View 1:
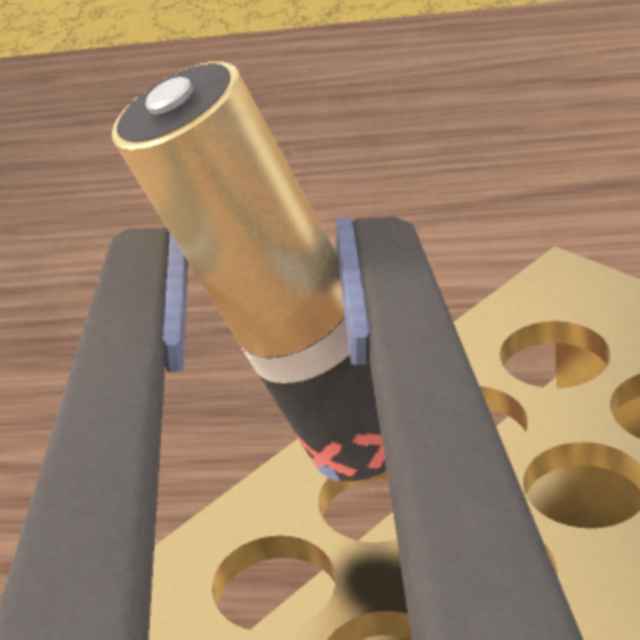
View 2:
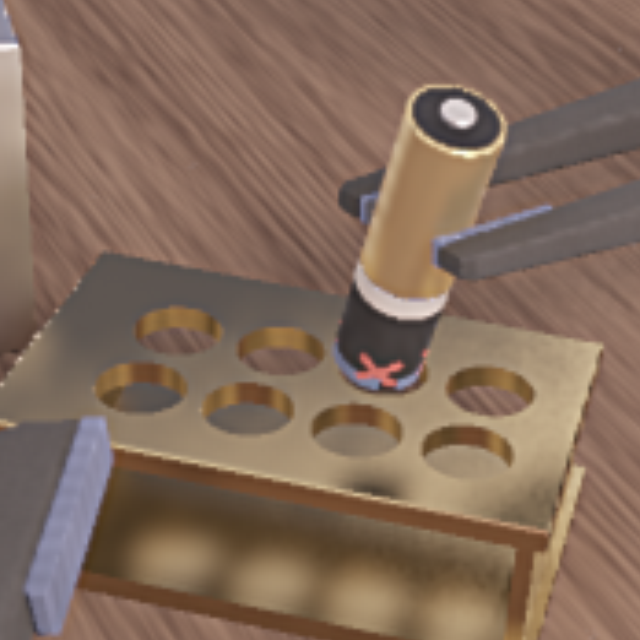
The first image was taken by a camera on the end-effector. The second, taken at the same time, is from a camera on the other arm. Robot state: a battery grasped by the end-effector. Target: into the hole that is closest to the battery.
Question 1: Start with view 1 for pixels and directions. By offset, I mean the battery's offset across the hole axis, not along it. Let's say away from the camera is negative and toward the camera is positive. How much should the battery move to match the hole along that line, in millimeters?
-3 mm
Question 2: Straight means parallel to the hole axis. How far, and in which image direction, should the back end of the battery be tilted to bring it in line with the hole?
17° to the right
